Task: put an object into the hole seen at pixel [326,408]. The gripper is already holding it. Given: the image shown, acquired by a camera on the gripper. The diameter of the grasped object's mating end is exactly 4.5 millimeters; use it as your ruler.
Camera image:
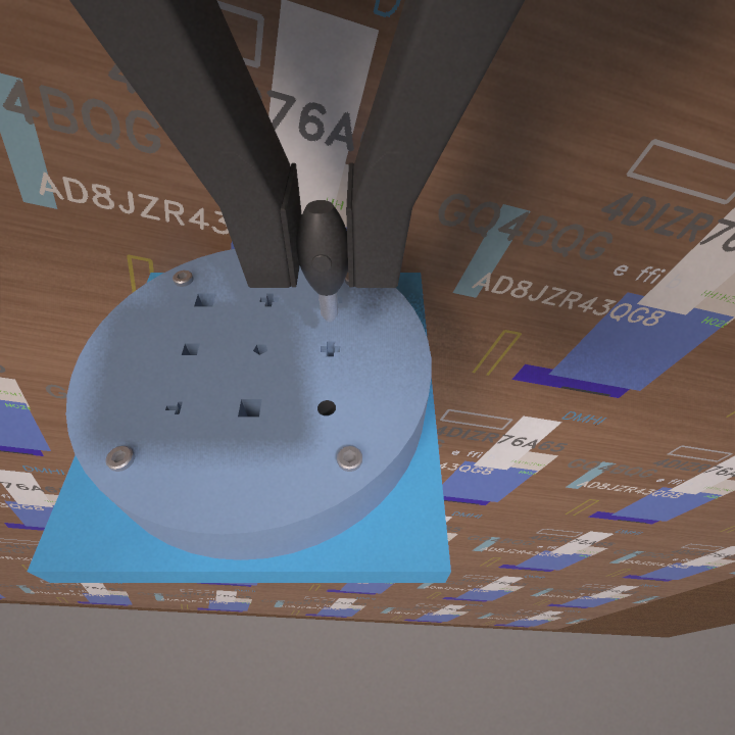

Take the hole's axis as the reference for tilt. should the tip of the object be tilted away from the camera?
yes
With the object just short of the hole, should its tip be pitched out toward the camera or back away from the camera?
Back away from the camera
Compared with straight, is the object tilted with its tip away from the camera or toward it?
It's tilted with its tip toward the camera.
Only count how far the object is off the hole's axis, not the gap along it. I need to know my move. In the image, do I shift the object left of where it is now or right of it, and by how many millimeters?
Left of it, 3.3 mm
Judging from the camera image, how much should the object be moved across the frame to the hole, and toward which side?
3.3 mm toward the left
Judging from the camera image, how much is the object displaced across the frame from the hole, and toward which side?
3.3 mm toward the right
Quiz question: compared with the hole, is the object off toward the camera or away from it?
Away from it
